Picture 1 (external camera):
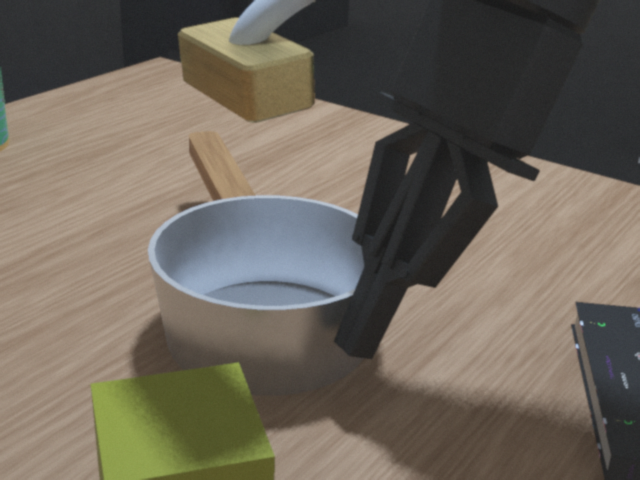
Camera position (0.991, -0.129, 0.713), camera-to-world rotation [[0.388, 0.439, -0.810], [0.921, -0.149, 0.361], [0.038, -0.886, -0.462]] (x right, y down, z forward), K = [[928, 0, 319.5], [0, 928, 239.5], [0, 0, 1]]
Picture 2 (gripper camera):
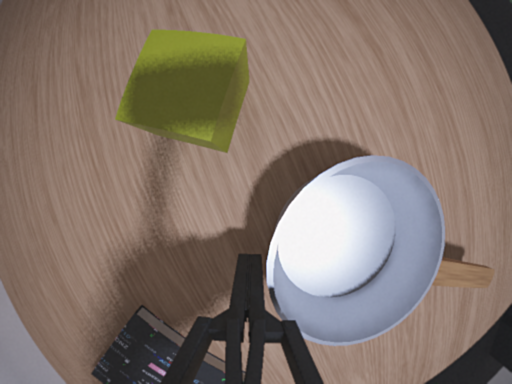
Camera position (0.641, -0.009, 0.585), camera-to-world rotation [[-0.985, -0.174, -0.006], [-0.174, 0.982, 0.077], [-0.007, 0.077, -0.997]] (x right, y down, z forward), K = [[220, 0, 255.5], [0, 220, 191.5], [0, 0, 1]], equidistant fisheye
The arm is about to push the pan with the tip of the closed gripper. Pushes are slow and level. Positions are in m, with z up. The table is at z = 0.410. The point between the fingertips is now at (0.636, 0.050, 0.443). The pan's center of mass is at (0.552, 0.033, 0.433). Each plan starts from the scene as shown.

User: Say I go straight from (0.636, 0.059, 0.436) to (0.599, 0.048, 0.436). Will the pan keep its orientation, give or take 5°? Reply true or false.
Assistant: true

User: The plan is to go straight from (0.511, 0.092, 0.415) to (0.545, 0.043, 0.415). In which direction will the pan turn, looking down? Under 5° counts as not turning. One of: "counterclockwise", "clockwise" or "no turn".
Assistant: no turn

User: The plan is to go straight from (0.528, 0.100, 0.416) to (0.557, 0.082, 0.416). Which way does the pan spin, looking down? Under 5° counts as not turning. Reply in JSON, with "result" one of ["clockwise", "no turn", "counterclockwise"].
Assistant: {"result": "clockwise"}

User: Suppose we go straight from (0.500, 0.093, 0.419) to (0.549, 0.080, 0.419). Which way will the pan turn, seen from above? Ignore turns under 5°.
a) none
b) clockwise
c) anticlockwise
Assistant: b

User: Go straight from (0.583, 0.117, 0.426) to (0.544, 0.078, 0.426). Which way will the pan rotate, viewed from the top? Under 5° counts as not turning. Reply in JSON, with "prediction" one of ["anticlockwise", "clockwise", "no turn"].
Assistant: {"prediction": "anticlockwise"}

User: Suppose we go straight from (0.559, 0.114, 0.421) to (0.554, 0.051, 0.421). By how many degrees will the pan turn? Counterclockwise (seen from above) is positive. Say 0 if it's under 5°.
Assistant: 0

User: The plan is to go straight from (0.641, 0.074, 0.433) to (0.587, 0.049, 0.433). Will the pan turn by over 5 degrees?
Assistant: No

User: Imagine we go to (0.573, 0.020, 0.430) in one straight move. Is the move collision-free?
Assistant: No.
